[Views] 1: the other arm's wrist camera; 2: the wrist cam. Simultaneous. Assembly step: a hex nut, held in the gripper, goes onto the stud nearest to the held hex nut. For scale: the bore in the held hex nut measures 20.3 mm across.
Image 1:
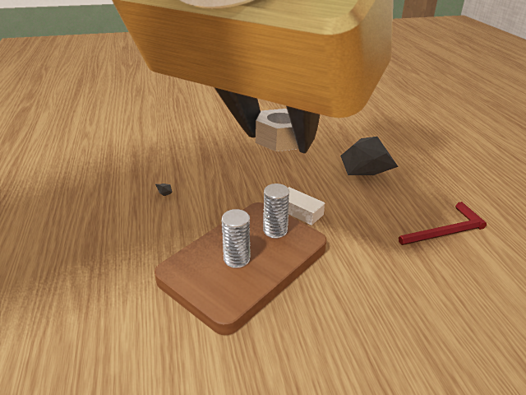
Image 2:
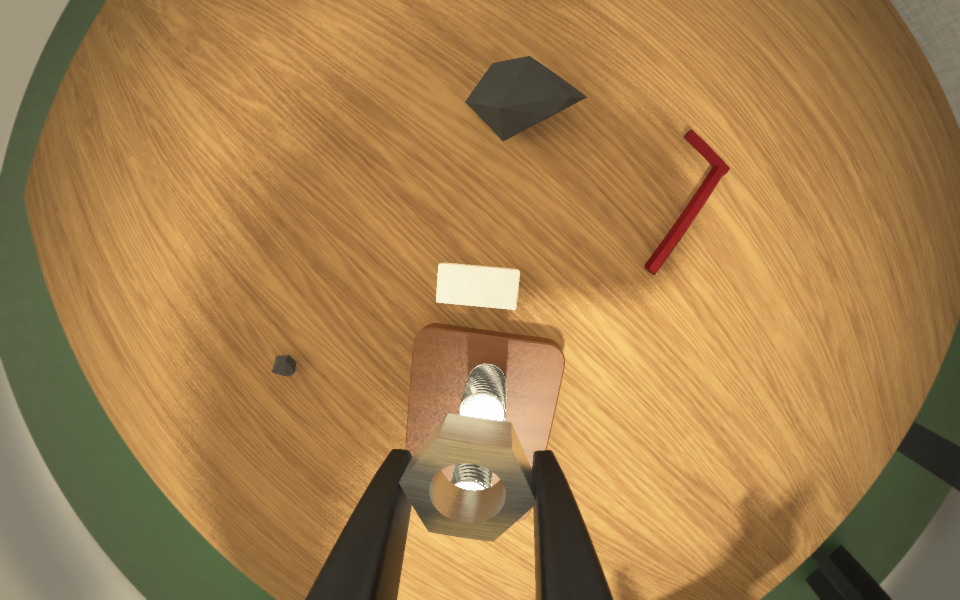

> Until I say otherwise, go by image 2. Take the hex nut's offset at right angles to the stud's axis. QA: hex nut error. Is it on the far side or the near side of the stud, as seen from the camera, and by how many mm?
Near side, 2.6 mm
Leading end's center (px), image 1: [280, 140]
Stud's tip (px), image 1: [276, 190]
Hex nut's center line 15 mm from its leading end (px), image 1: [281, 120]
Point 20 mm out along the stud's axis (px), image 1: [277, 167]
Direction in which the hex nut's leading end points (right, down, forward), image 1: [-0.04, 0.85, 0.53]
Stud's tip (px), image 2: [481, 414]
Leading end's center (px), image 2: [472, 463]
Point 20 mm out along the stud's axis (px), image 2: [478, 438]
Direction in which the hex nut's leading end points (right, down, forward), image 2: [0.08, -0.07, 0.99]
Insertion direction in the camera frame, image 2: [0.09, -0.12, 0.99]
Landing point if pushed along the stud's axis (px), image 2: [481, 408]
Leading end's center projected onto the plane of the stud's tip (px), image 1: [278, 188]
